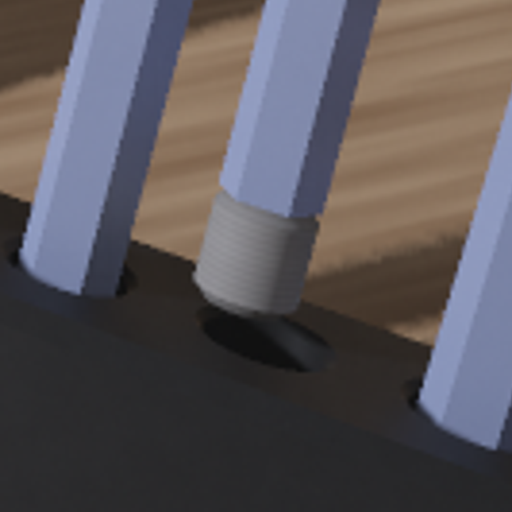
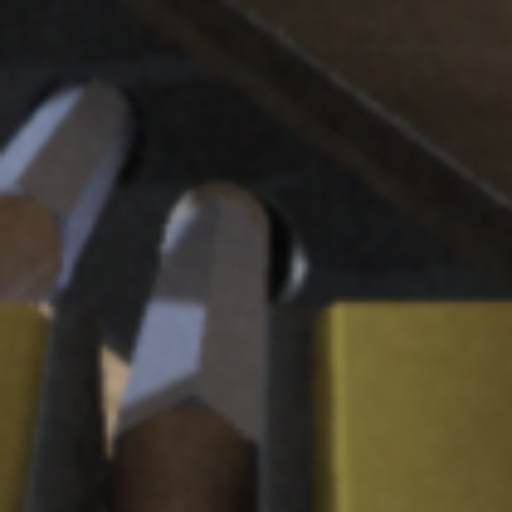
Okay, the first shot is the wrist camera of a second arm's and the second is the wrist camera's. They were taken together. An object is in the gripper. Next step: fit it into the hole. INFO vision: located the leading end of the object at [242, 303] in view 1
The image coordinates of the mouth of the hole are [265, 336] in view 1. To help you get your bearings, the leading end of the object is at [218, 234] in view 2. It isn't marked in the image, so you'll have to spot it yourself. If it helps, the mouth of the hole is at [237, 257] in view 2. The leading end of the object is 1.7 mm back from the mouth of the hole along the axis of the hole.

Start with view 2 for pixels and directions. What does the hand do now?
Swing the object's back end 3° down in the image, pivoting on its leading end. Shift the object 1.5 mm right and 2.1 mm down in the image. Then push it straight in.
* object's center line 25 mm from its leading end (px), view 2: [210, 296]
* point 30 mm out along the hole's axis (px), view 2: [226, 363]
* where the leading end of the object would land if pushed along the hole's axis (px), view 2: [219, 230]
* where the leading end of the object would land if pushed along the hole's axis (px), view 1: [237, 322]
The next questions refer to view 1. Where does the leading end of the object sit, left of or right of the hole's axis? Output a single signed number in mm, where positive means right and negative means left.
-2.3
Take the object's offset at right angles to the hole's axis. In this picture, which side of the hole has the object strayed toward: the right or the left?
It has strayed toward the left.
